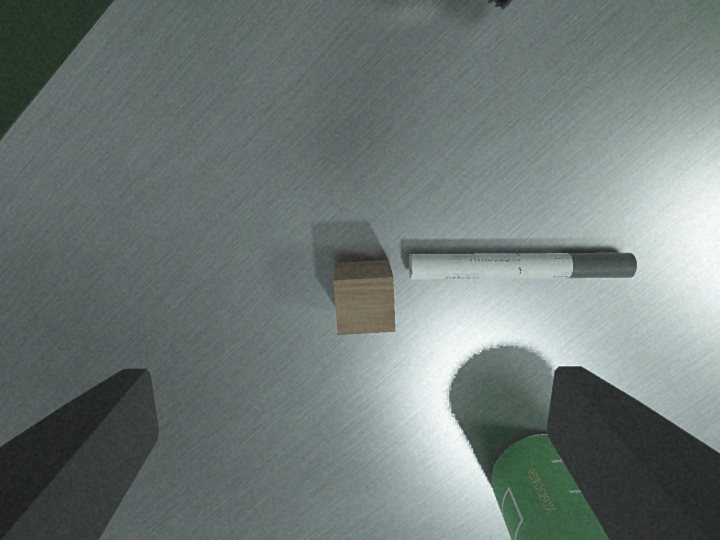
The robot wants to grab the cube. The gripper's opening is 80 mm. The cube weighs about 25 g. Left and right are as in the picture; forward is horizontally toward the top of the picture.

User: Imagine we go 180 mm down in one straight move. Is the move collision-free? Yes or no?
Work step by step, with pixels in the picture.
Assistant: Path of the gripper's tip: (353, 400) to (353, 219)
Height above the table: 213 mm to 33 mm
Nothing is in the way.
Answer: Yes
